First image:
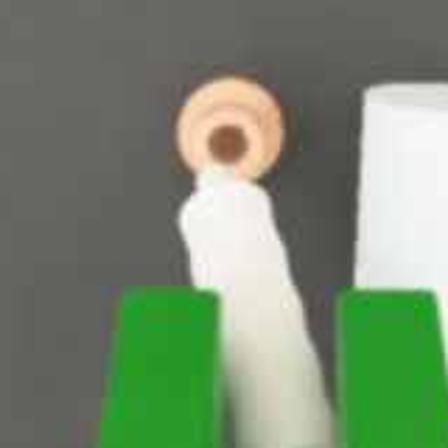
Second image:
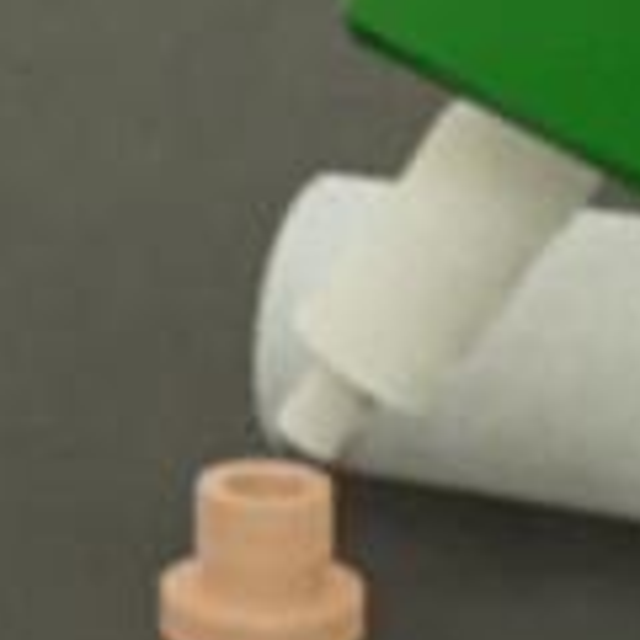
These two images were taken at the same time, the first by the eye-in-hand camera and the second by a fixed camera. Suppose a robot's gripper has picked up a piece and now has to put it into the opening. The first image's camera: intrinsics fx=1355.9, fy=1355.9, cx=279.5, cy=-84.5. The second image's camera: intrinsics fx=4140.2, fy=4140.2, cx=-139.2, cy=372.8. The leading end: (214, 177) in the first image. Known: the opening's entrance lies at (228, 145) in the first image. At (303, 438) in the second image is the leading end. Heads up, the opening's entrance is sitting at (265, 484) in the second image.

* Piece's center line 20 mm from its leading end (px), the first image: (257, 331)
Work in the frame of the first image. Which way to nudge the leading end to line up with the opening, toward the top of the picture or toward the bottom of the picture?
Up
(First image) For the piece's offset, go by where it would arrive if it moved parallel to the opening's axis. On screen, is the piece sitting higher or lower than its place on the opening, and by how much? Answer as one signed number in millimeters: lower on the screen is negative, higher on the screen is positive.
-3 mm
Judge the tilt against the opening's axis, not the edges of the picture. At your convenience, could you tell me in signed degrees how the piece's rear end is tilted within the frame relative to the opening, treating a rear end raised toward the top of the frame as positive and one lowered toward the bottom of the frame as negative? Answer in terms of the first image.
-31°
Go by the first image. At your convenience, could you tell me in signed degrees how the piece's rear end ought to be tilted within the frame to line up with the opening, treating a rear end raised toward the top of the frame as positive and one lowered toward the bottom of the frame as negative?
+31°
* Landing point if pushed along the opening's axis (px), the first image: (216, 169)
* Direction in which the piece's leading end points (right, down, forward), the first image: [-0.23, -0.55, 0.80]
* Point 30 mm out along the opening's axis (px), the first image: (214, 221)
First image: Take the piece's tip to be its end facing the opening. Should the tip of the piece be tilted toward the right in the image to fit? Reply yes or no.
yes
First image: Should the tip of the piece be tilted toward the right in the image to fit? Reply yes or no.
yes
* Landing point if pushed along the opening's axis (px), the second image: (301, 497)
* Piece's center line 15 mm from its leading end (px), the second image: (465, 224)
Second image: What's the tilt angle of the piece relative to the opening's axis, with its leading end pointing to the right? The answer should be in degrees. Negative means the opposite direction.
-34
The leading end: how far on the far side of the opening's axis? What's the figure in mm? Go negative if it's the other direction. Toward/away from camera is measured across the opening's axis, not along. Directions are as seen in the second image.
-2
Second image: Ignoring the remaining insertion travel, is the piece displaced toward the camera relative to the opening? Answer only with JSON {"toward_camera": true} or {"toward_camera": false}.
{"toward_camera": true}
